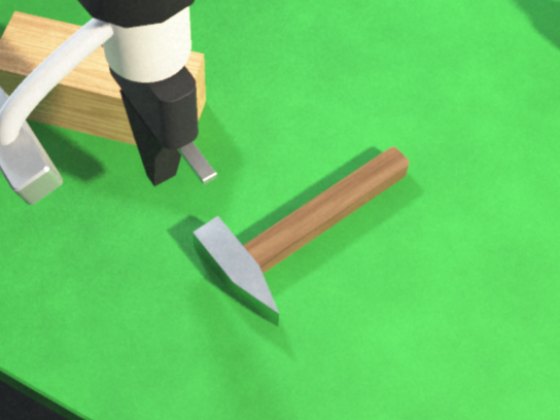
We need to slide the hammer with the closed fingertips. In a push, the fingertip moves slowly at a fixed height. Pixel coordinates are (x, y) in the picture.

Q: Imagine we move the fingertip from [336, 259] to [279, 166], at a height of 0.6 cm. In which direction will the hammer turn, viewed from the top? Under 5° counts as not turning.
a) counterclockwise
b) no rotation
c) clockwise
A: a

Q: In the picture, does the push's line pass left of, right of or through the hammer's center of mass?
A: Right of it

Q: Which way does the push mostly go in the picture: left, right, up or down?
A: up
